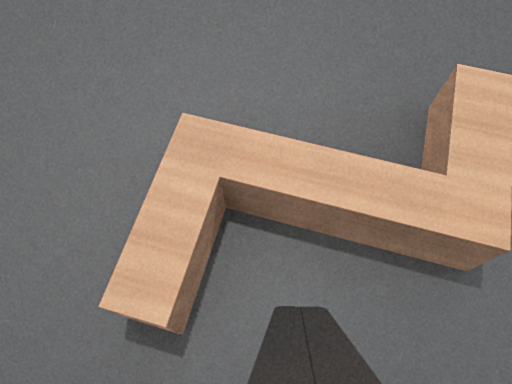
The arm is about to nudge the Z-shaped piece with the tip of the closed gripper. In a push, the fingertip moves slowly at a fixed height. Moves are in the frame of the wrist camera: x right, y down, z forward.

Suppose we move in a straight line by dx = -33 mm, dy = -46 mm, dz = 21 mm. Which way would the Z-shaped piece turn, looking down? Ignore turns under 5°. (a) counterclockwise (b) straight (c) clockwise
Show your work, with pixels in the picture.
The push goes from (299, 315) to (182, 141).
In the picture, it goes mostly up.
The center of mass is at (326, 193). Projected to the push's height, it's at (330, 183).
The push's line passes left of the center of mass.
Pushing up, left of the center of mass, turns it clockwise.
Answer: c
